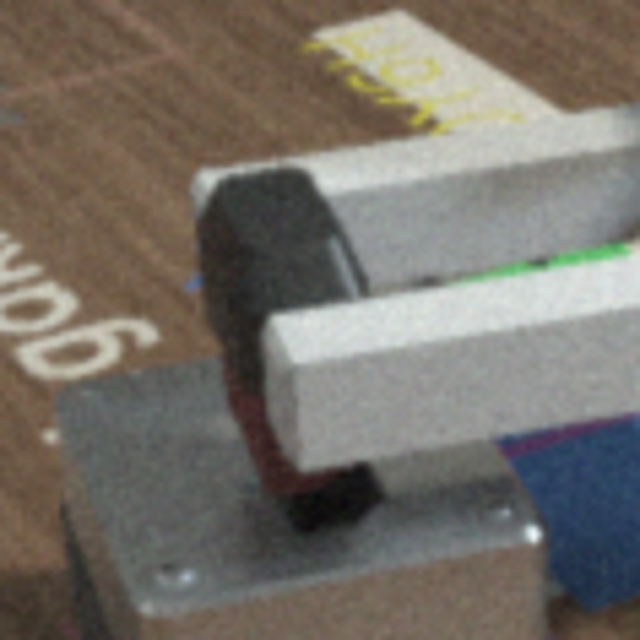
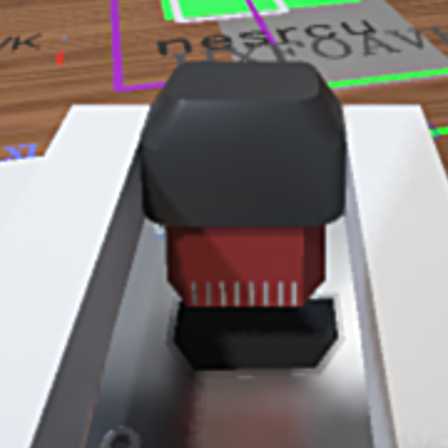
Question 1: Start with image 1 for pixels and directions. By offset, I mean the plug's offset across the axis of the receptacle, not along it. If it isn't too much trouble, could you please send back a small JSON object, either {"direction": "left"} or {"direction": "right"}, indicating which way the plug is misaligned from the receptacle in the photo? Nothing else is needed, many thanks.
{"direction": "left"}
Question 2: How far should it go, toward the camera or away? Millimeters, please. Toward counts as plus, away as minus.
-2.1 mm
